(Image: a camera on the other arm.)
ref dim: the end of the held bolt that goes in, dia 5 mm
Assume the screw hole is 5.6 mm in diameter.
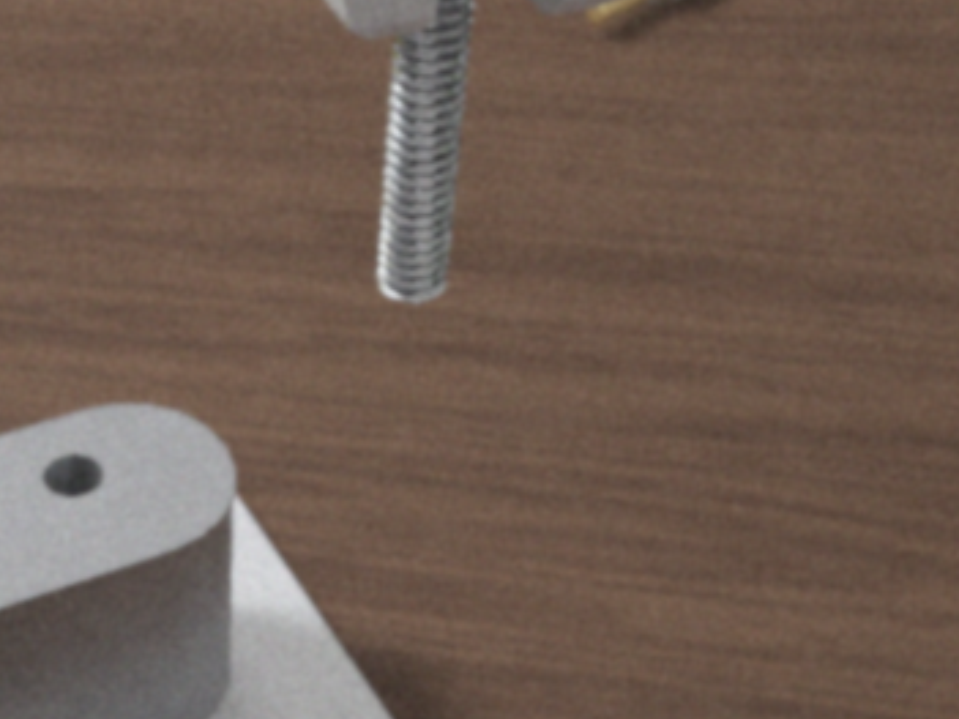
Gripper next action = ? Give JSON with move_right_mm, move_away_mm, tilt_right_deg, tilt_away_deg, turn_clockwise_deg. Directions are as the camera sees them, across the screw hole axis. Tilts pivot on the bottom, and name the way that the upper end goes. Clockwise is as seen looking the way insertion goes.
{"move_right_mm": -27.2, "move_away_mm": 9.3, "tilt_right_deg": 1, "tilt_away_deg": 1, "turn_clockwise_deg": 0}
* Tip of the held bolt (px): (411, 284)
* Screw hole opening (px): (73, 475)
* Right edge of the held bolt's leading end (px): (445, 284)
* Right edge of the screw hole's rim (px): (103, 476)
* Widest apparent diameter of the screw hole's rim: 61 px
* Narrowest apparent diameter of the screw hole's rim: 42 px
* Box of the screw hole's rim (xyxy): [42, 454, 104, 497]
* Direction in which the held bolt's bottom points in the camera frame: [0.07, 0.75, 0.66]
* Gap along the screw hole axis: 29 mm
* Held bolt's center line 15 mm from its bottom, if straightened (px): (431, 104)
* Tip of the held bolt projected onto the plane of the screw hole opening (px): (380, 557)
